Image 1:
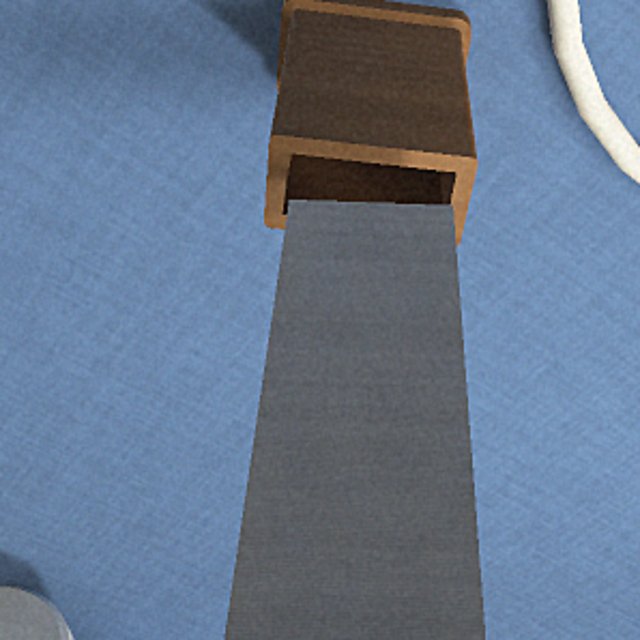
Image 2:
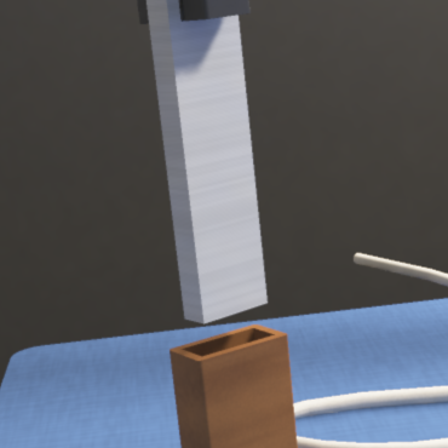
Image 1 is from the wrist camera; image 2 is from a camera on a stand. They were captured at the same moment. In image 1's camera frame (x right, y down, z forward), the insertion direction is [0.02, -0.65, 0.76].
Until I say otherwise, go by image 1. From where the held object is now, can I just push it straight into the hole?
Not yet. Roll the held object 5° clockwise, as seen from its rear end. Then guide it straight in.
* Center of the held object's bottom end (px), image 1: (370, 228)
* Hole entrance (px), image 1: (368, 193)
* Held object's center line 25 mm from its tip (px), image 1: (366, 334)
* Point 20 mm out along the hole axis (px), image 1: (366, 268)
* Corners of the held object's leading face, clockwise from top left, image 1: (289, 199), (453, 205), (448, 256), (290, 250)
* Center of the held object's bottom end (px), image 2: (226, 310)
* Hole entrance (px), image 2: (228, 341)
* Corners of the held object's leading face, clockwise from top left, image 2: (184, 318), (247, 298), (267, 302), (204, 323)
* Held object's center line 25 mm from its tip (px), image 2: (217, 230)
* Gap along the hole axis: 9.8 mm
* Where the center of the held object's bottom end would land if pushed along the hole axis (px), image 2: (229, 341)
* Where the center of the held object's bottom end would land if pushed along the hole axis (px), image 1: (371, 193)
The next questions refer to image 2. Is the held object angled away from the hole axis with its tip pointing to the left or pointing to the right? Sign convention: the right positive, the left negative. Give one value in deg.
0
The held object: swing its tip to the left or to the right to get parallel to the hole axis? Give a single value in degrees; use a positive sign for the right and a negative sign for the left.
0
